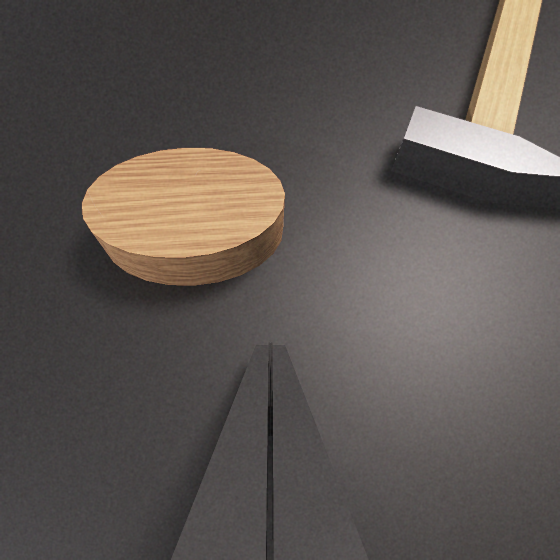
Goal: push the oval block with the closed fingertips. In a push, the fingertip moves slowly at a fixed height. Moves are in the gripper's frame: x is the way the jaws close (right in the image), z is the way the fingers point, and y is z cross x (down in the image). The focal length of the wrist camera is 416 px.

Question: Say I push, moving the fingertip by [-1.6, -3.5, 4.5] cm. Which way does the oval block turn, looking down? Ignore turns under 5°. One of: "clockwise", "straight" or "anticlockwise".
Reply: anticlockwise
